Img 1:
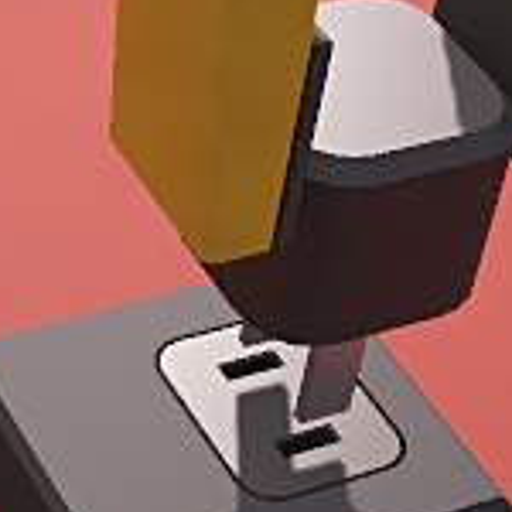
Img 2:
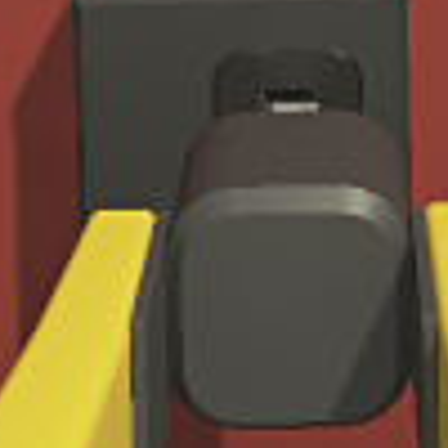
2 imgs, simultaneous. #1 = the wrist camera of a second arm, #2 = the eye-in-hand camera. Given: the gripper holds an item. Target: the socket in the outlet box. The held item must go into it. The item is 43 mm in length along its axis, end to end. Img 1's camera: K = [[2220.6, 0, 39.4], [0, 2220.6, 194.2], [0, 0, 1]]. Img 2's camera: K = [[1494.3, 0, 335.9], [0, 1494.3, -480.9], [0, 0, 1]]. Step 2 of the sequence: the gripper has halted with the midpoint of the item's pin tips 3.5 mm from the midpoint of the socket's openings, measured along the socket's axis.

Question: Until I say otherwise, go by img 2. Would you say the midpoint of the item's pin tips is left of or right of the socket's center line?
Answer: Right

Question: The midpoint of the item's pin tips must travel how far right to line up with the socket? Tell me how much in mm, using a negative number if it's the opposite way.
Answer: -1.3

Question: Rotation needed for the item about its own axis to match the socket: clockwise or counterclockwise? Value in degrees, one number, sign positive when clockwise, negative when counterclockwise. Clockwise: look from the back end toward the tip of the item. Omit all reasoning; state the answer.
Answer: -1

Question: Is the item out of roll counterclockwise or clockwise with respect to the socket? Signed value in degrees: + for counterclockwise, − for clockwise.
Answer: -1
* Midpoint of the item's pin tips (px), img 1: (292, 376)
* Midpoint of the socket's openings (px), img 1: (278, 402)
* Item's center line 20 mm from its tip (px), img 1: (323, 243)
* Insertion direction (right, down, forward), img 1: [-0.09, 0.76, 0.64]
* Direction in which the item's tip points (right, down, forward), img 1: [-0.09, 0.76, 0.64]
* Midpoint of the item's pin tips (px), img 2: (297, 152)
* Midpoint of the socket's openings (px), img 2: (289, 142)
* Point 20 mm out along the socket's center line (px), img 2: (285, 209)
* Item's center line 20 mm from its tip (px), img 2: (294, 220)
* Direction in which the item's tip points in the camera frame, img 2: [0.00, -0.01, 1.00]
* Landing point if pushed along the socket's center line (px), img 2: (298, 141)
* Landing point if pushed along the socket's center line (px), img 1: (287, 398)
